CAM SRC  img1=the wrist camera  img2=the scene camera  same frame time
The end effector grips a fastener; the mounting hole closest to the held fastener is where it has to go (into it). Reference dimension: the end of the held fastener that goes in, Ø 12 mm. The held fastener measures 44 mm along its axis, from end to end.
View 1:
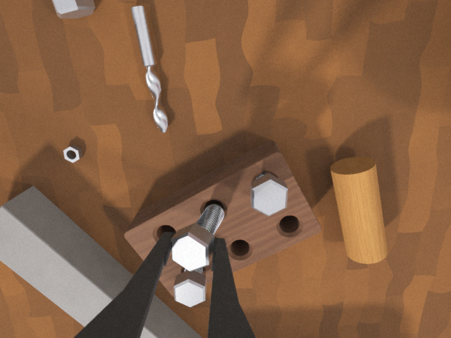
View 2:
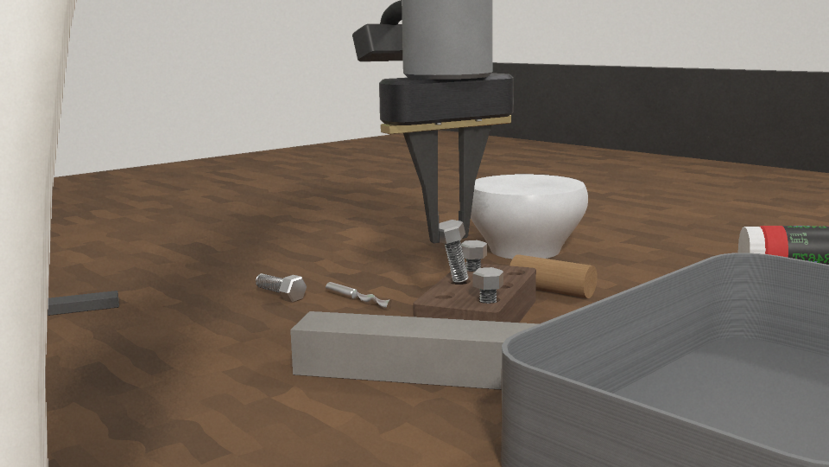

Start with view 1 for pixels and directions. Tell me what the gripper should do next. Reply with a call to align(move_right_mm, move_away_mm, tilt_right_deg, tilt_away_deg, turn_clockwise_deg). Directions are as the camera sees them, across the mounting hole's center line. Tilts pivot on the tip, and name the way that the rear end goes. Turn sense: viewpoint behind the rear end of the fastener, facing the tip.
align(-1.0, -0.5, 13, 1, 0)

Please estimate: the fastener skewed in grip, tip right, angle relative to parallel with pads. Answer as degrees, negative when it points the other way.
13
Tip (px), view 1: (215, 212)
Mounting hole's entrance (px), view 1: (213, 210)
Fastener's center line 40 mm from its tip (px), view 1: (191, 249)
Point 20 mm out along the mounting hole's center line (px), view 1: (211, 228)
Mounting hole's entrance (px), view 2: (459, 281)
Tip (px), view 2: (460, 279)
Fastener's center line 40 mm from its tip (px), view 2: (449, 229)
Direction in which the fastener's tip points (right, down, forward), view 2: [0.22, 0.92, 0.34]
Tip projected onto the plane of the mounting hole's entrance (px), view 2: (460, 281)
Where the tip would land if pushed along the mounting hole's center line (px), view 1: (215, 211)

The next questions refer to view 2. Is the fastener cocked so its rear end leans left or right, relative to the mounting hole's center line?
Left

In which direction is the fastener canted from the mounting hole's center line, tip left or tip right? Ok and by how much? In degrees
Right, 11°
